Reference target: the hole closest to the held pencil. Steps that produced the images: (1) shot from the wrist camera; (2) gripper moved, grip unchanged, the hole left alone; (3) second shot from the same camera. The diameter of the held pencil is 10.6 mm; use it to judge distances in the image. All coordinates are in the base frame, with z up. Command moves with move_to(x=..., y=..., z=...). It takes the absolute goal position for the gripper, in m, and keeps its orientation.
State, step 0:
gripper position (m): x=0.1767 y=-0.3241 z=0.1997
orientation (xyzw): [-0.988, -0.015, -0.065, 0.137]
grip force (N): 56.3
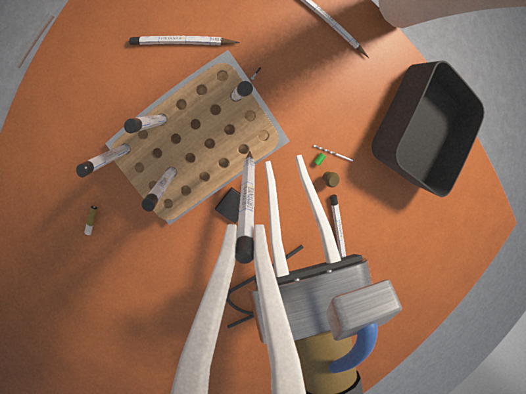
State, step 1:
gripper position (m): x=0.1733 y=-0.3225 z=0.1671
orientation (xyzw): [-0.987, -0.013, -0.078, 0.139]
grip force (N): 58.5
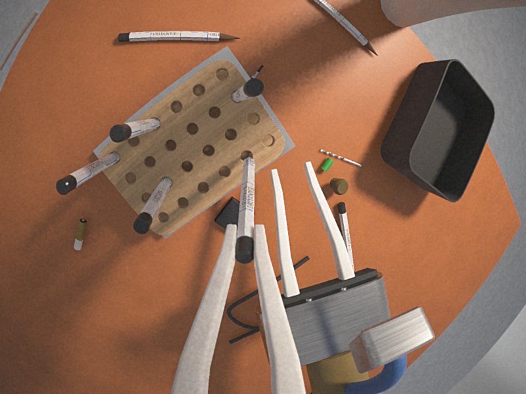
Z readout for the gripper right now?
0.1671 m
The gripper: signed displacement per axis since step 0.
x=-0.0034 y=0.0016 z=-0.0326
